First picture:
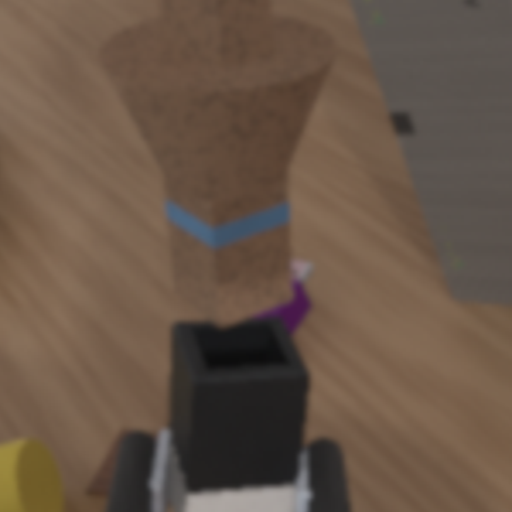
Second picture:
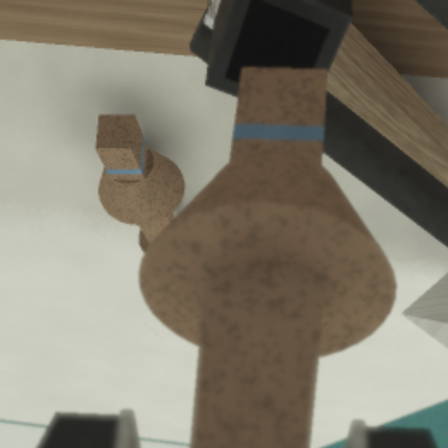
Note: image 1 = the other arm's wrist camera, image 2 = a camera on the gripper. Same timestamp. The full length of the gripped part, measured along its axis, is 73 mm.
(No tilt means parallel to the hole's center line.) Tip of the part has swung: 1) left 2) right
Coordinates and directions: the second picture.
2
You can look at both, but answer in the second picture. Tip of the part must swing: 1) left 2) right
1
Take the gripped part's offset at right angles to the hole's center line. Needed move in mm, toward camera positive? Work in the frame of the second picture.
2.2 mm
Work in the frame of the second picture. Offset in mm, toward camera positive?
-2.2 mm
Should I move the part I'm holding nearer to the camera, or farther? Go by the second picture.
I should move it nearer.
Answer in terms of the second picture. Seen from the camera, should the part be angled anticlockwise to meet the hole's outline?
No
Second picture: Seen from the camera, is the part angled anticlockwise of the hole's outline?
Yes
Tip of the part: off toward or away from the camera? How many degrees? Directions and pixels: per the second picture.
Toward, 7°
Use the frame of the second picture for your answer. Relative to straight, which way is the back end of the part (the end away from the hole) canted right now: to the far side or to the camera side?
Far side
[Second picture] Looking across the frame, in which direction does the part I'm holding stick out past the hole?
To the right.
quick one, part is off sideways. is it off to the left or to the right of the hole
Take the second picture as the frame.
to the right
